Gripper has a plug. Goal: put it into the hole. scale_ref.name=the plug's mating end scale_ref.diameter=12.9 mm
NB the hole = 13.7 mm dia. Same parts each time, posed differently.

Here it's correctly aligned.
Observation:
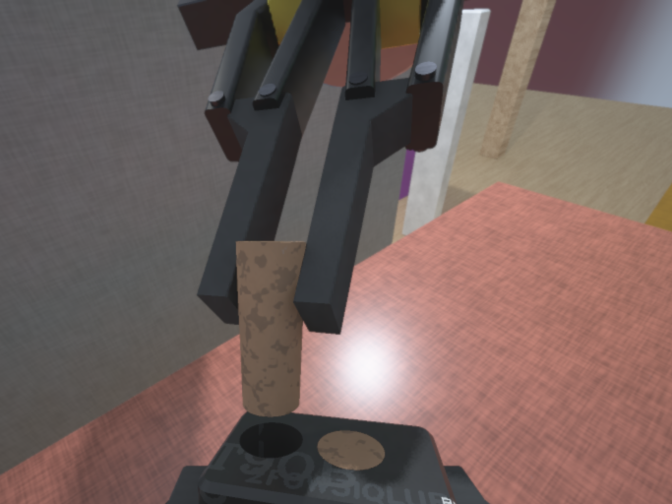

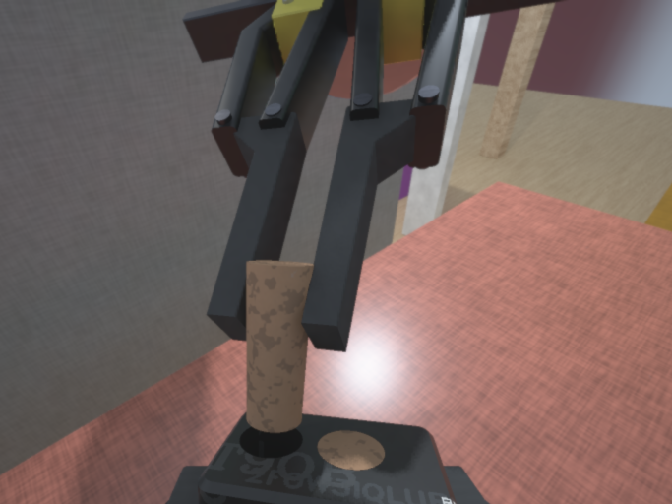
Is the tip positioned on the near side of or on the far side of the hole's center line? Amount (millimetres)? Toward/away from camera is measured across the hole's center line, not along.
Far side, 1.4 mm
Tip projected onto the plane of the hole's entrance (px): (274, 435)

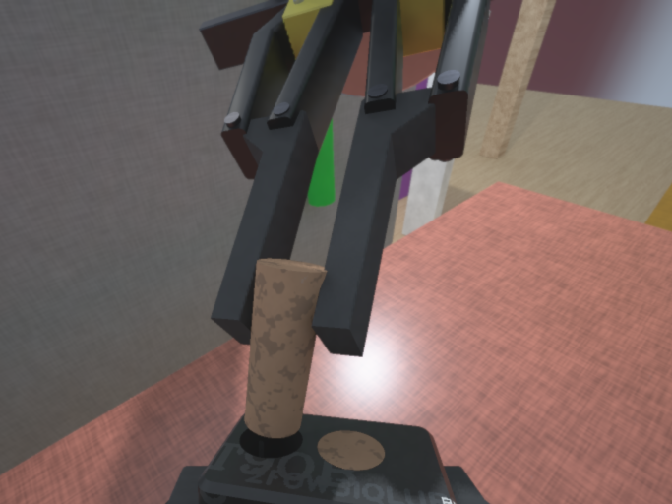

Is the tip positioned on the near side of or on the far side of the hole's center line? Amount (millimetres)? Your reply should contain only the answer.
Near side, 0.2 mm
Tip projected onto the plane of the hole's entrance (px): (272, 439)

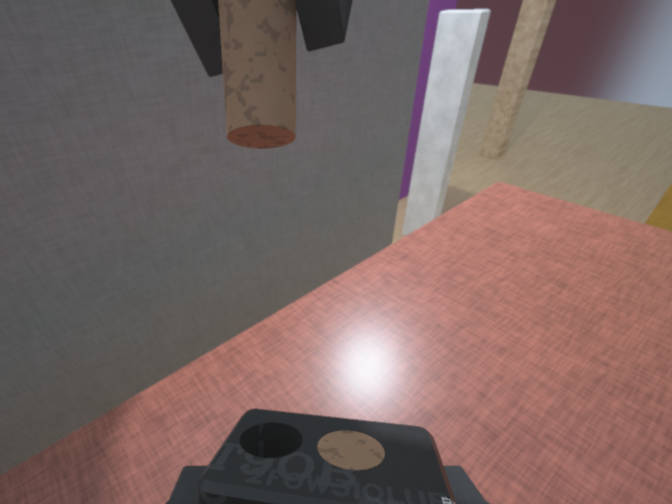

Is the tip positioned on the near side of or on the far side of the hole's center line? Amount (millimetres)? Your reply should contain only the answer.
Near side, 4.0 mm
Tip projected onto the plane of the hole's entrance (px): (263, 449)
